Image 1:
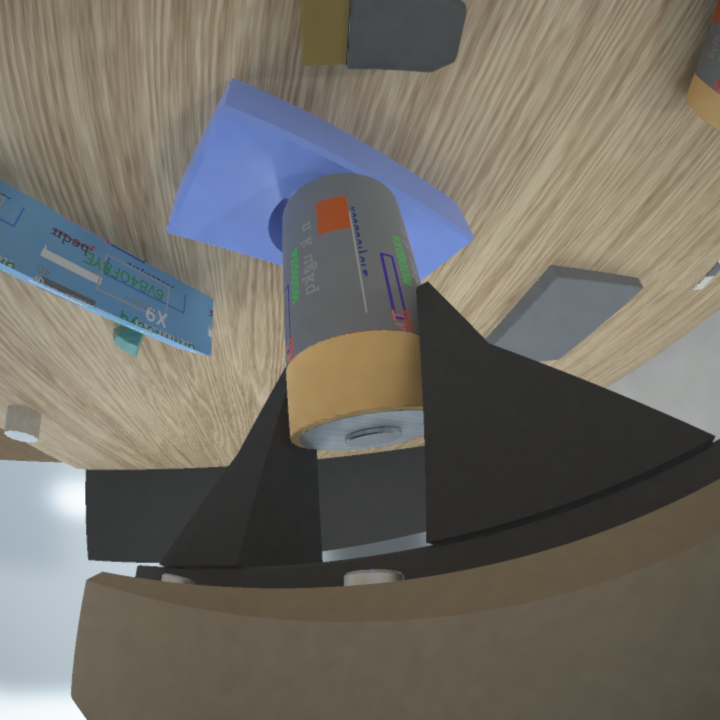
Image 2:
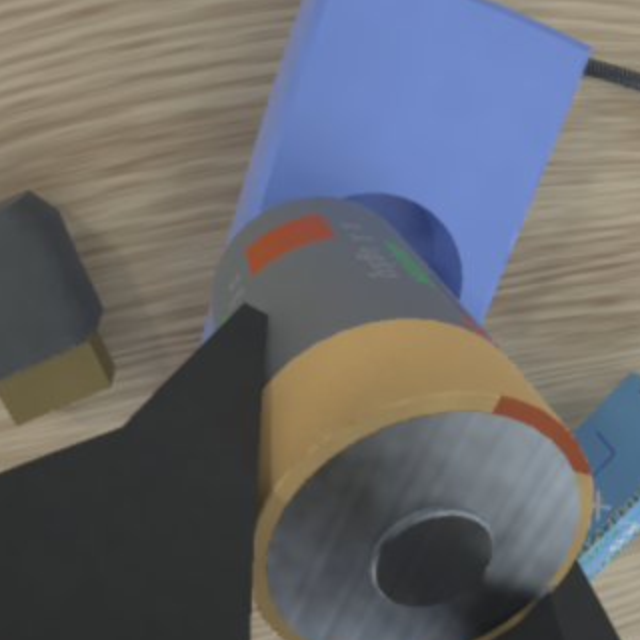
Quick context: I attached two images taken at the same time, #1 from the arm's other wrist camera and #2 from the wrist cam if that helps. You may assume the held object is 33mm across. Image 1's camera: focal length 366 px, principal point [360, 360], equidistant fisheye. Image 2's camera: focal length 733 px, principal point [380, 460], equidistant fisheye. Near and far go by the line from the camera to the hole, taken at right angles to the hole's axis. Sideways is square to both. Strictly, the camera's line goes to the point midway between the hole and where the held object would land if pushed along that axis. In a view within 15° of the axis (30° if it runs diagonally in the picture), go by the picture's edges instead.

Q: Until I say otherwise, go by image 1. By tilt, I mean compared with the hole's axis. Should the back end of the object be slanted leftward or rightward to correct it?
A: It should be slanted rightward.
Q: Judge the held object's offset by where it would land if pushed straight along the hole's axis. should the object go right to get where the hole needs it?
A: no
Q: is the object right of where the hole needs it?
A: yes
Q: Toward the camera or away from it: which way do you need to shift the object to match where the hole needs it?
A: Away
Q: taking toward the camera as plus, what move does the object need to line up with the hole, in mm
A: -8.8 mm
